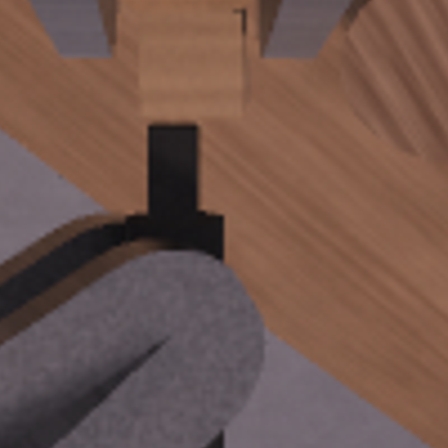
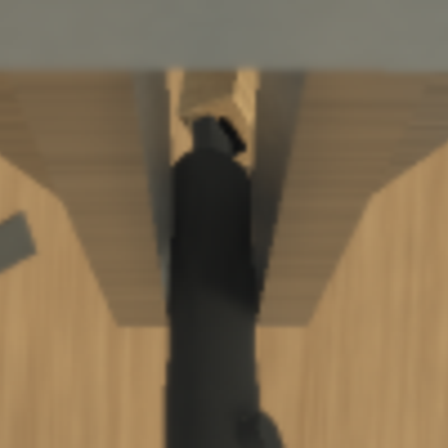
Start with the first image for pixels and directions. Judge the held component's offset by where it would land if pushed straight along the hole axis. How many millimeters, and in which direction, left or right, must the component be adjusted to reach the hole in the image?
2 mm, right
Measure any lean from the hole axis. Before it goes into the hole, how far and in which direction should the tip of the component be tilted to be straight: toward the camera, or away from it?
6° toward the camera
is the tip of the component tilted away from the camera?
yes
